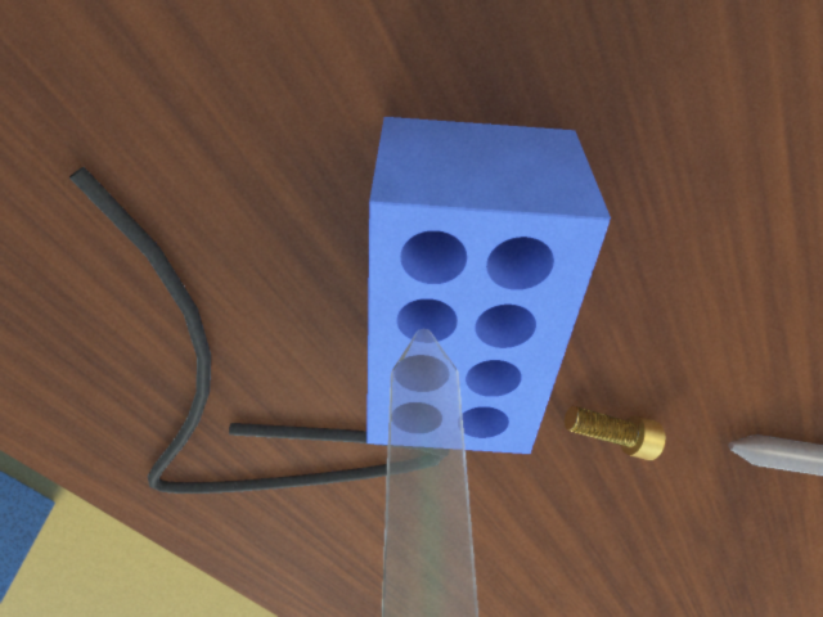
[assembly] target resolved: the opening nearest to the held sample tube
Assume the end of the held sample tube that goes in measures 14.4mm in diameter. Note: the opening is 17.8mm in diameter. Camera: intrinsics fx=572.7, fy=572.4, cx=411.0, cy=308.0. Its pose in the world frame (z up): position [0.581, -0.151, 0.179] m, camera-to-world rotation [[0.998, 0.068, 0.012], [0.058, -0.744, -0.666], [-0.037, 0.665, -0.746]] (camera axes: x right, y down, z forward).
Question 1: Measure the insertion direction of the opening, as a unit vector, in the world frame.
[0.00, 0.00, -1.00]
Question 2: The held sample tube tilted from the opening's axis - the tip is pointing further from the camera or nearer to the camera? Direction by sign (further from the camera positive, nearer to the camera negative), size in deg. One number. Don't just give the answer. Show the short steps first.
If it were straight, the held sample tube would be seen about 44° from end-on
It's seen about 44° from end-on
Its rear end leans 44 - 44 = 0°
Answer: 0
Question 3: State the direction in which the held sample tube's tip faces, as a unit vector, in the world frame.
[-0.04, 0.00, -1.00]
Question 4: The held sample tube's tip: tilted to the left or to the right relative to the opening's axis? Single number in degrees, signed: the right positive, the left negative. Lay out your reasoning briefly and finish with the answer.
Tip at [423, 334]
50 mm back along its center line: [428, 549]
If it were straight, that would be at [417, 549]
The difference has a component of 11.2 px to the right
At about 6.16 px/mm, that's 11.2 / 6.16 = 1.8 mm
Its rear end leans asin(1.8 / 50) = 2° that way, so its tip points to the left
Answer: -2
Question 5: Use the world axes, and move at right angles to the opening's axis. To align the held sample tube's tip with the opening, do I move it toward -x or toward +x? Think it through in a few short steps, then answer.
Move to the right ≈ 2.1 mm, along [1.00, 0.06, 0.00]
Move further from the camera ≈ 0.1 mm, along [0.06, -1.00, 0.00]
x: 2.1 × 1.0 + 0.1 × 0.06 = 2.1 mm
Answer: +x
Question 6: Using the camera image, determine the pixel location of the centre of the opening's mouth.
[433, 258]
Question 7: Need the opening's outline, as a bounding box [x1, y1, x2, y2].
[400, 230, 467, 284]
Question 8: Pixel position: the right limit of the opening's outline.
[467, 259]
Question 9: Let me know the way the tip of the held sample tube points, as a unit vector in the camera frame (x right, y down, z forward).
[0.00, -0.67, 0.75]
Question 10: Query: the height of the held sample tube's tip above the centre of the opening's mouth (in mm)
29.0
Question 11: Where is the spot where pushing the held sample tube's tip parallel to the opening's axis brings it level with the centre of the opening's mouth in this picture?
[425, 258]
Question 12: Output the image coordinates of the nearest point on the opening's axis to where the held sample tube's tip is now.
[432, 334]
